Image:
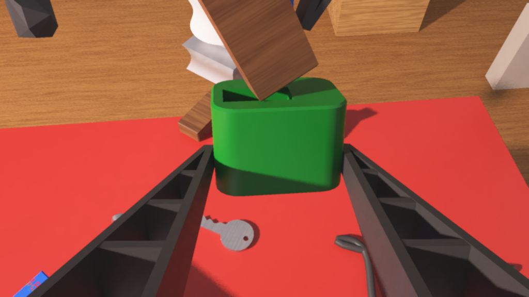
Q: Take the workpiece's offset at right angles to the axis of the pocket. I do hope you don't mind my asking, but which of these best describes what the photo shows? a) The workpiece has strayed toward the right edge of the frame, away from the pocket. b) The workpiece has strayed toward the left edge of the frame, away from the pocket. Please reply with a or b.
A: a

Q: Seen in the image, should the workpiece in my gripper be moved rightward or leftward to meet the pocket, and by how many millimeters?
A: Leftward, 8.9 mm

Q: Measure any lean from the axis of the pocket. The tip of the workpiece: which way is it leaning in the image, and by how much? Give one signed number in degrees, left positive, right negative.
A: -25.3°

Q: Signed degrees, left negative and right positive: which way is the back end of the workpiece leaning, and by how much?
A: -25.3°

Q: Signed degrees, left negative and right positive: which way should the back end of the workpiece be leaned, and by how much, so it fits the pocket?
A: +25.3°

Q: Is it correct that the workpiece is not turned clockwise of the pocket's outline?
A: Yes

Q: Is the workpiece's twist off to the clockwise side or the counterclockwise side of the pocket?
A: counterclockwise

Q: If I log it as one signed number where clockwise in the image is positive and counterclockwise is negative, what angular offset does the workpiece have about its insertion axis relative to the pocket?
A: -12.2°

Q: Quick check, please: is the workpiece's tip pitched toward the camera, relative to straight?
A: No

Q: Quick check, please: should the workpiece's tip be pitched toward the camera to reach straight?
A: Yes
